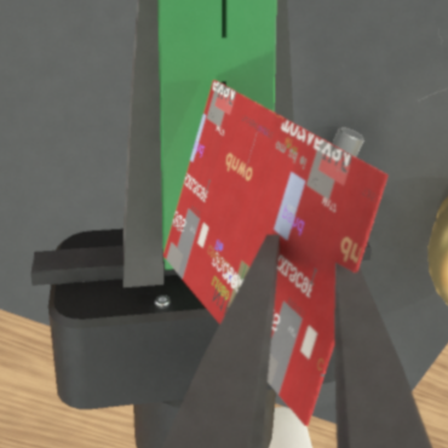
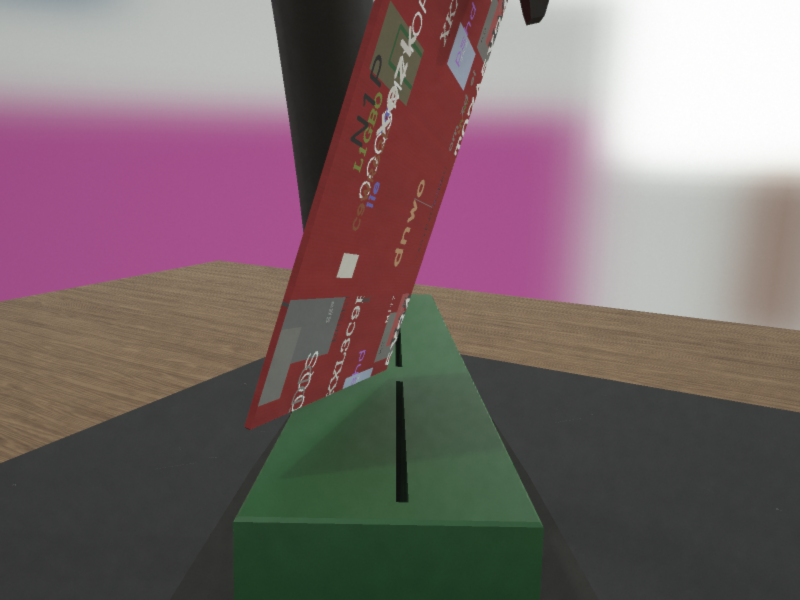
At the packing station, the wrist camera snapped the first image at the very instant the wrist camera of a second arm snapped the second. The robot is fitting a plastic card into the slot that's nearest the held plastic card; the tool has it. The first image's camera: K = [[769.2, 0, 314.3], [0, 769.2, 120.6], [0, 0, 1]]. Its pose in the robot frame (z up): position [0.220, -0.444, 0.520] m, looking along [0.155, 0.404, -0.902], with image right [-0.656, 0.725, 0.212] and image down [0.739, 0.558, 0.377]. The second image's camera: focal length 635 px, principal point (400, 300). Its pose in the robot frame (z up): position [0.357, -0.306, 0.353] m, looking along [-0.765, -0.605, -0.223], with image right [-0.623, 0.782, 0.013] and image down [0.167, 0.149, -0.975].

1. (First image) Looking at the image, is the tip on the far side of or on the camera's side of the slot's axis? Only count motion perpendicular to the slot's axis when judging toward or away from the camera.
camera's side
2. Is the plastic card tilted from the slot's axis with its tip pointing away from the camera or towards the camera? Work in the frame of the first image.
towards
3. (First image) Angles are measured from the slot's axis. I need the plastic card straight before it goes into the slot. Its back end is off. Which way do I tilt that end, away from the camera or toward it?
Toward the camera.
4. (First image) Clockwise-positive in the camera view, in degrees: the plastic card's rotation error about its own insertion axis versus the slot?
17°
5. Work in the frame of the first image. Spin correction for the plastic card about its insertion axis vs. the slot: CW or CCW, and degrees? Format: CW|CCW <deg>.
CCW 17
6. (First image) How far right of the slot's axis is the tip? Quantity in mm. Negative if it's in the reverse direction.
-9.8
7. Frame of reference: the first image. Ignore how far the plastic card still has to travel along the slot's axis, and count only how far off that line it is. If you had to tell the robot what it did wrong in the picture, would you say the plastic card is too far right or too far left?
I'd say it's too far left.
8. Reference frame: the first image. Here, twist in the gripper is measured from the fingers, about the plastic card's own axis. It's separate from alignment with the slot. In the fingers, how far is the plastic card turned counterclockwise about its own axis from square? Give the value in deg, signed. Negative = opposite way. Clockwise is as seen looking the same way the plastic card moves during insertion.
-17
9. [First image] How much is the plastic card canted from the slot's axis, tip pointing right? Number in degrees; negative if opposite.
-16
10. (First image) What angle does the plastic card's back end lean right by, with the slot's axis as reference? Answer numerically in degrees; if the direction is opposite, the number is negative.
16
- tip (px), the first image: (188, 168)
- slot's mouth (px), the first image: (224, 169)
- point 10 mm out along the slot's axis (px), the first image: (228, 181)
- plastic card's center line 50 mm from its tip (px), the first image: (265, 234)
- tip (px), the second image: (333, 392)
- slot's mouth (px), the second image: (400, 425)
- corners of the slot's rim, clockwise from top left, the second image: (395, 382), (403, 382), (408, 498), (395, 498)
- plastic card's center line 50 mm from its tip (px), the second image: (432, 81)
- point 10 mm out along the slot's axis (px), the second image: (401, 362)
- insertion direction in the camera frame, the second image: [-0.02, 0.99, 0.12]
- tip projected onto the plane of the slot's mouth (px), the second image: (333, 419)
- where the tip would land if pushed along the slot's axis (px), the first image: (187, 163)
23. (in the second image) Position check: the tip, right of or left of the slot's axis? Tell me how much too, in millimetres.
left, 10.6 mm
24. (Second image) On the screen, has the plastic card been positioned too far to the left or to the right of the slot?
It has been positioned too far to the left.
